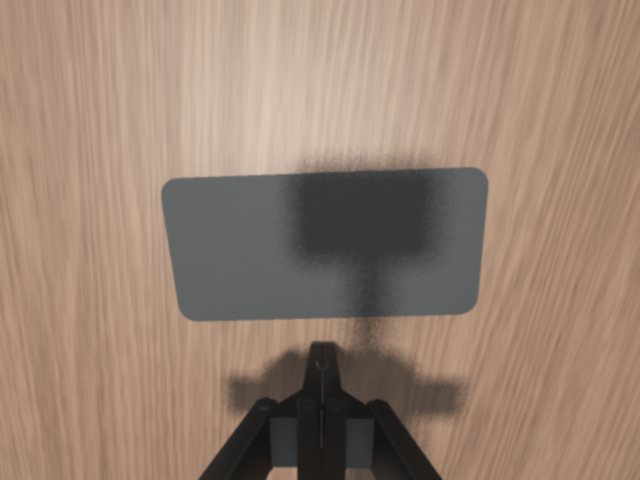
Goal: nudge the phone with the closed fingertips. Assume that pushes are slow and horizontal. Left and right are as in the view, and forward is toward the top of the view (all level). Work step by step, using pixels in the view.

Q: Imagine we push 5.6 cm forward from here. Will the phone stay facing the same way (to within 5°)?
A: Center of mass: [324, 247]
Path: [322, 363] to [323, 255]
Looking along the push, its line passes 0.1 cm left of the center of mass.
That leaves almost no lever to turn it.
Answer: Yes.
